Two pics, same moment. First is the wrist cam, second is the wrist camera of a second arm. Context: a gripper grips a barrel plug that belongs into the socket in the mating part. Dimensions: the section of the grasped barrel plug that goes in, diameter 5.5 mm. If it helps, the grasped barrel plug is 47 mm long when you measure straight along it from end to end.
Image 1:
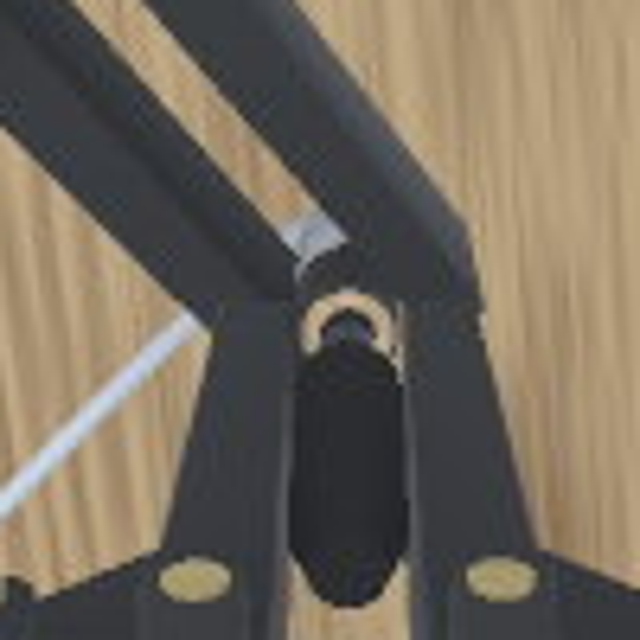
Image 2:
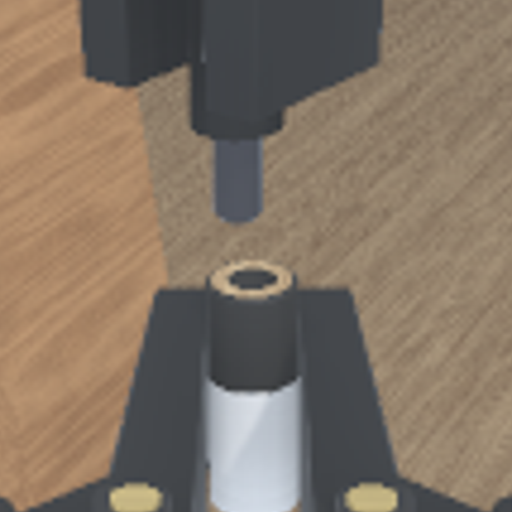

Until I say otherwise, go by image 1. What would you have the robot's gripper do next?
Shift the barrel plug 2 mm away from the camera. Then push it straight in.
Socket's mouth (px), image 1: (348, 333)
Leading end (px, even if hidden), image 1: (347, 345)
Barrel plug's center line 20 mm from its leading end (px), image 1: (348, 430)
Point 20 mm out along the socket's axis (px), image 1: (348, 414)
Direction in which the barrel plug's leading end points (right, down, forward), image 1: [-0.02, -0.38, 0.93]
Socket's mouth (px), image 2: (252, 279)
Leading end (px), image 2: (238, 217)
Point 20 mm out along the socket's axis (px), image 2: (249, 114)
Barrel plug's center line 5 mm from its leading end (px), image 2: (237, 175)
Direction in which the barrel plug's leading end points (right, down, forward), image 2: [0.01, 0.90, 0.43]
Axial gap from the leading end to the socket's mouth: 9 mm
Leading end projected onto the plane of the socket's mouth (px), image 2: (239, 286)
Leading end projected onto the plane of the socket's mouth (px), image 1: (347, 312)
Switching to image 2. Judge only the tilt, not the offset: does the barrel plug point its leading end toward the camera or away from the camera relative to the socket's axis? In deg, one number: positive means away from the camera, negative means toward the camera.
0
